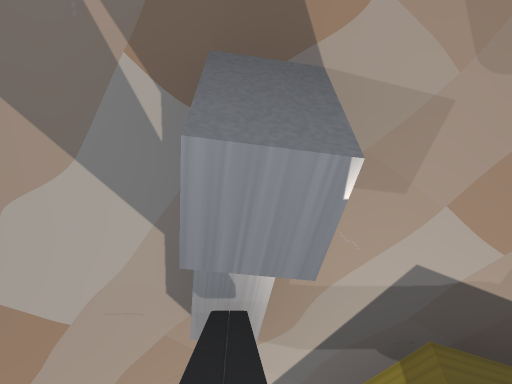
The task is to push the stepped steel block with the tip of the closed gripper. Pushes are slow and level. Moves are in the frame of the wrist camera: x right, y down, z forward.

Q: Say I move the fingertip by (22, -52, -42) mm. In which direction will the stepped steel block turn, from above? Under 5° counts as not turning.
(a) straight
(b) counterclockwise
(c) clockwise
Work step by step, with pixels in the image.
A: The push goes from (229, 315) to (309, 158).
In the image, it goes mostly up.
The center of mass is at (246, 216).
The push's line passes right of the center of mass.
Pushing up, right of the center of mass, turns it counterclockwise.
Answer: b

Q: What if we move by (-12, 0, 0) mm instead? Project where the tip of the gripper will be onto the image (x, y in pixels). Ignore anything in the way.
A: (194, 315)

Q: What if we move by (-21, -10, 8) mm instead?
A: (175, 280)

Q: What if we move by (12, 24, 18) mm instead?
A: (262, 359)
